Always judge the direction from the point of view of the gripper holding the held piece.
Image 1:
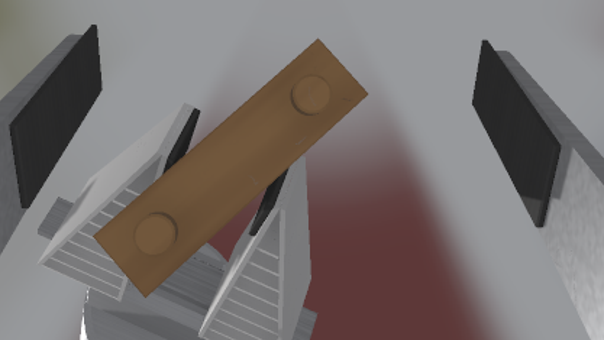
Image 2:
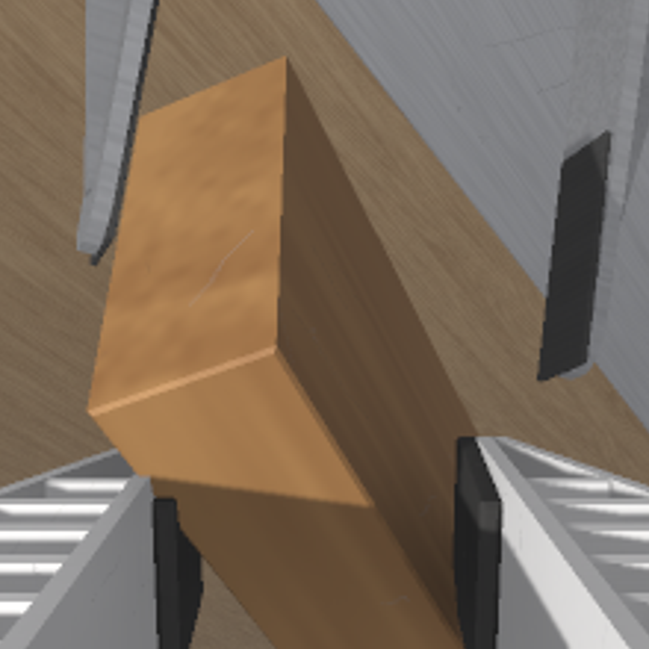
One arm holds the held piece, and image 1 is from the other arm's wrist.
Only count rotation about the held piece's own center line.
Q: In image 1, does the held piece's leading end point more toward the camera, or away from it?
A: Toward
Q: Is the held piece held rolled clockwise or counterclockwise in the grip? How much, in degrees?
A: Counterclockwise, 24 degrees
